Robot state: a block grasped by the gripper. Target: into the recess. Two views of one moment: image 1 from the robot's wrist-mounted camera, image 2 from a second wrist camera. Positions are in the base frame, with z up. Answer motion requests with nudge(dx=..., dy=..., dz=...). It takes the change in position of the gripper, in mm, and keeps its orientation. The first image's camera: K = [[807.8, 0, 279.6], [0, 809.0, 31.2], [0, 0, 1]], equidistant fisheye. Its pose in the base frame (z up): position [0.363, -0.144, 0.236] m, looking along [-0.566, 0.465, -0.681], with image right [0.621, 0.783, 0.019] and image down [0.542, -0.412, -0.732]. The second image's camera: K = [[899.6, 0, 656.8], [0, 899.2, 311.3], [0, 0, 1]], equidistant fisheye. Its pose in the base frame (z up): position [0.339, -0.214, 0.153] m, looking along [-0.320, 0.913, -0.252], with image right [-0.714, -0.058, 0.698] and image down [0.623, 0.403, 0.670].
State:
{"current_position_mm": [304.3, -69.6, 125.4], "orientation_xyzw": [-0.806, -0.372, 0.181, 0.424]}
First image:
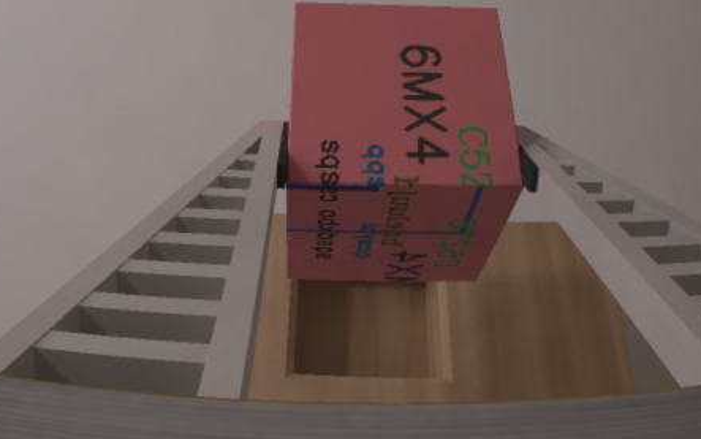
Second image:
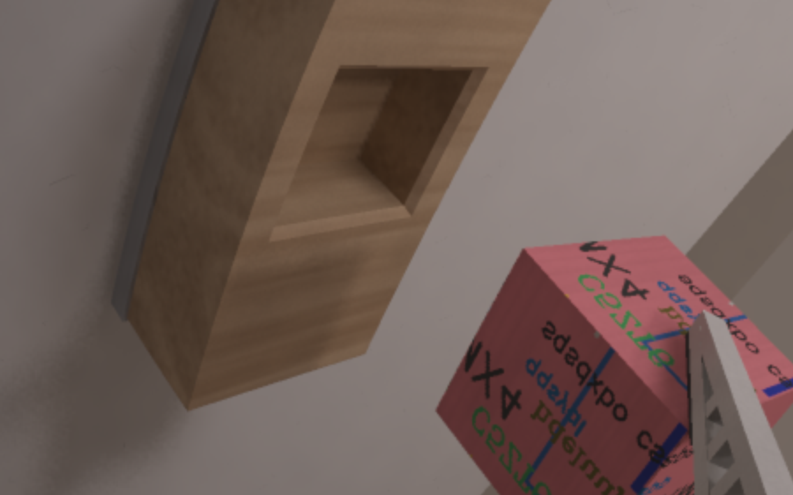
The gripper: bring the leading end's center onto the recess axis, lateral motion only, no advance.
nudge(dx=0.1, dy=4.6, dz=0.0)
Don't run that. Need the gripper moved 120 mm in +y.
nudge(dx=0.0, dy=120.0, dz=0.0)
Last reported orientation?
[-0.806, -0.372, 0.181, 0.424]
